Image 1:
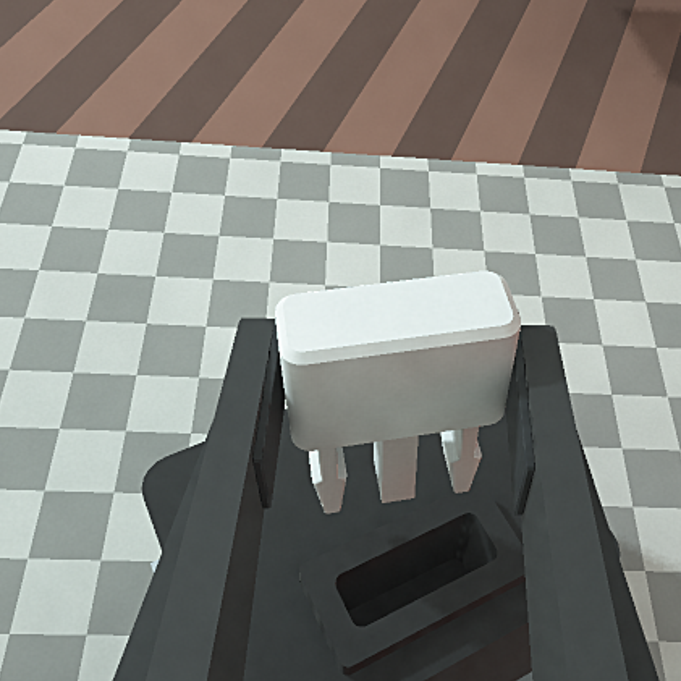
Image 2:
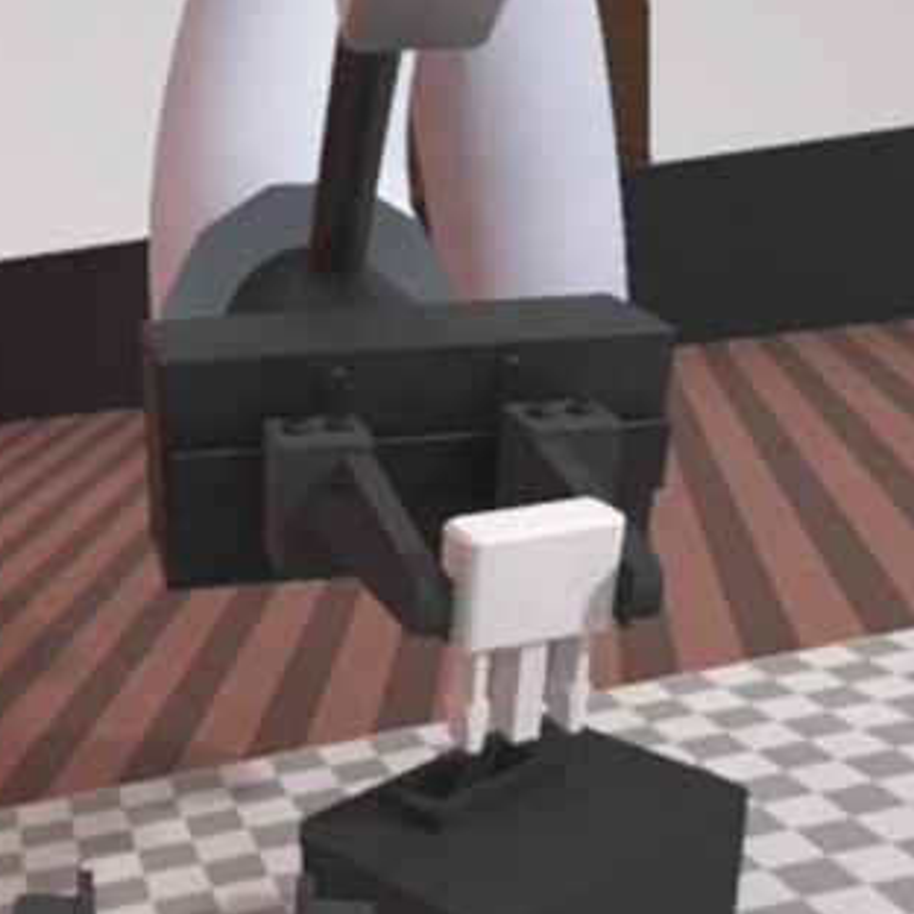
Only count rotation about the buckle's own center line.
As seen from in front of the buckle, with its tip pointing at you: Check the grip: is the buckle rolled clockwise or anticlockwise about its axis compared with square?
clockwise

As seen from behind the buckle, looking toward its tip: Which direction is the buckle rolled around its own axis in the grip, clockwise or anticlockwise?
anticlockwise

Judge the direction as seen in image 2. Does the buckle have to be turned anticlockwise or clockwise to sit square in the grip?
clockwise
